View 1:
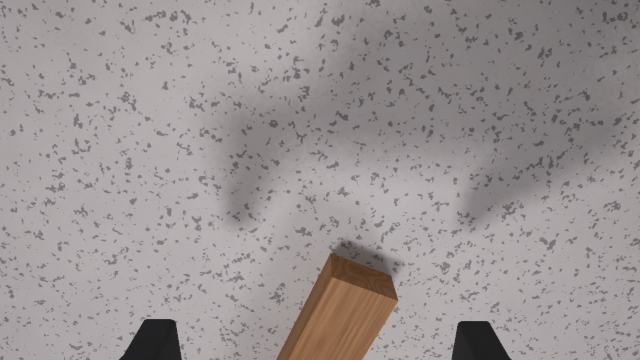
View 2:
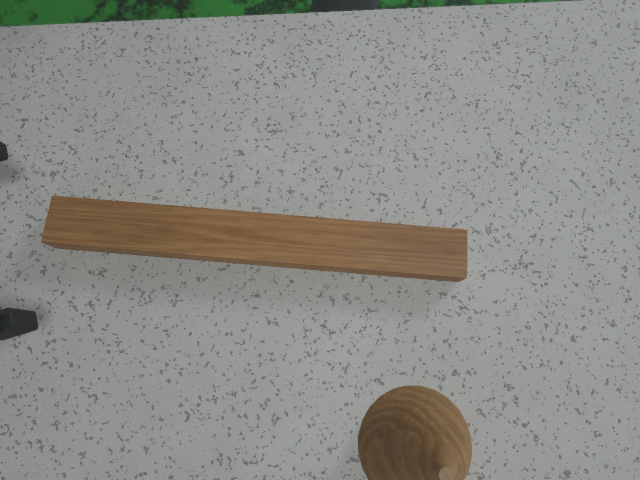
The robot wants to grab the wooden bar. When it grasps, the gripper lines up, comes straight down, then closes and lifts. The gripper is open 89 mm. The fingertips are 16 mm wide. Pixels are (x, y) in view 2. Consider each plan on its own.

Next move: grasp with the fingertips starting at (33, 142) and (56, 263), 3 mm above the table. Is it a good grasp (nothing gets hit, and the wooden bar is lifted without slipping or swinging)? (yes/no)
no

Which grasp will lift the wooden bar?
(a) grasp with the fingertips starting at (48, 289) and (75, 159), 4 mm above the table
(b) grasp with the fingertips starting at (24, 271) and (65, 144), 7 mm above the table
(a)

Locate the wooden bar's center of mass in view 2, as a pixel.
(257, 239)

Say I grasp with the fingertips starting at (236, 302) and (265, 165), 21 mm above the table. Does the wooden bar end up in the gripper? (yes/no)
no

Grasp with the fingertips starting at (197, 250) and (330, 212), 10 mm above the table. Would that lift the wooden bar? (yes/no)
no

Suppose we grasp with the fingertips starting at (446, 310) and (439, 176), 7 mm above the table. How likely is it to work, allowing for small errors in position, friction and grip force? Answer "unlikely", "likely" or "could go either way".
likely

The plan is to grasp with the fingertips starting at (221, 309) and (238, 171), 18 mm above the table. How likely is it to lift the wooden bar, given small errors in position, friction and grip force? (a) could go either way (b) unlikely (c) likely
a

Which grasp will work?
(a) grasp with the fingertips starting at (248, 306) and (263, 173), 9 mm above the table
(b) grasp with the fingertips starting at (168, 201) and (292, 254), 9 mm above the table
(a)

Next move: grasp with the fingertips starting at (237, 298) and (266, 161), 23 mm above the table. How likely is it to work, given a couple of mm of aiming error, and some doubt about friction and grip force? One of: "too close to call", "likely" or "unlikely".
unlikely
